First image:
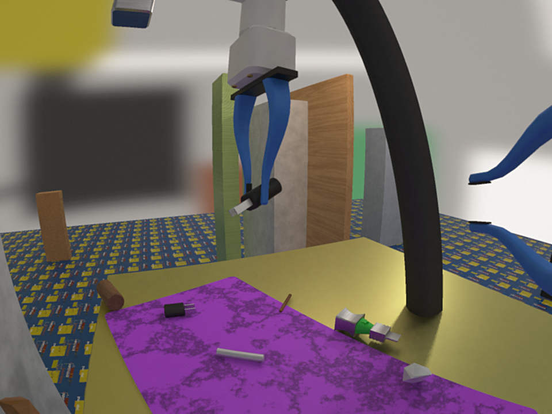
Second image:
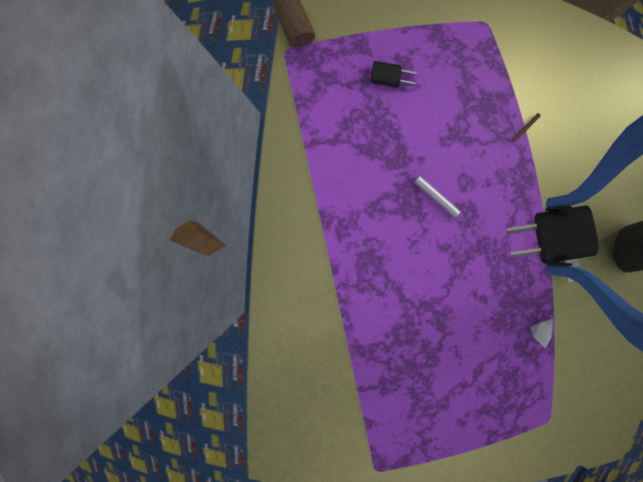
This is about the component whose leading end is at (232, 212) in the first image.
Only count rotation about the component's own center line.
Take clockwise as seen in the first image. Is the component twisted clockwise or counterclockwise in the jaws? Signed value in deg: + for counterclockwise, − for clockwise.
+15
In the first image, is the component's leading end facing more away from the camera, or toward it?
Toward
